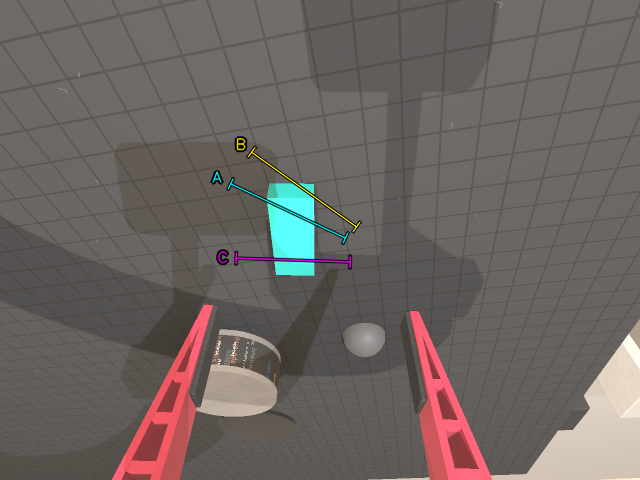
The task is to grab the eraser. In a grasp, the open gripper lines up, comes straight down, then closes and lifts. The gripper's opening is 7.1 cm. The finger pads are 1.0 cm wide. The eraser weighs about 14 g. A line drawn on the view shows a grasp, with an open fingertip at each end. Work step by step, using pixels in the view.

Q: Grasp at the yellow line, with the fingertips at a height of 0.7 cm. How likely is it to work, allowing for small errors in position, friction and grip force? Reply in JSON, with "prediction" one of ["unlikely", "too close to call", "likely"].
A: Open fingertips: (251, 152) and (356, 226)
Way in: clear.
The fingers overlap it by 0.6 cm from their tips.
They meet a corner or a slope.
That's too steep for friction to hold.
Answer: {"prediction": "unlikely"}
